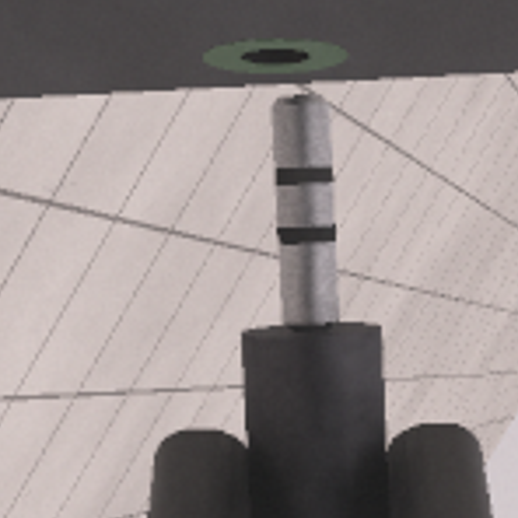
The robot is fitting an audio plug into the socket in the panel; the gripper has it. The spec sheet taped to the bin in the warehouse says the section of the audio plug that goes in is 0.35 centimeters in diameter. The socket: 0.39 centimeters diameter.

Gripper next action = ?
Swing the audio plug's tail end 12 degrees nearer to the camera, pivoting on its leading end. Move the audio plug 1 mm to the left and 8 mm nearer to the camera. Then push it straight in.
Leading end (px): [299, 95]
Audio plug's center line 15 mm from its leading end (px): [312, 346]
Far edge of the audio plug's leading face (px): [299, 95]
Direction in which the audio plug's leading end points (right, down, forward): [-0.04, -0.98, -0.17]
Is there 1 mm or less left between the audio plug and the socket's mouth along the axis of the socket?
Yes
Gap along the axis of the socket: 0 mm
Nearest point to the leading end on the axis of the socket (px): [275, 63]
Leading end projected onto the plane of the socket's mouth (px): [299, 88]
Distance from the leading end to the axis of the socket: 8 mm
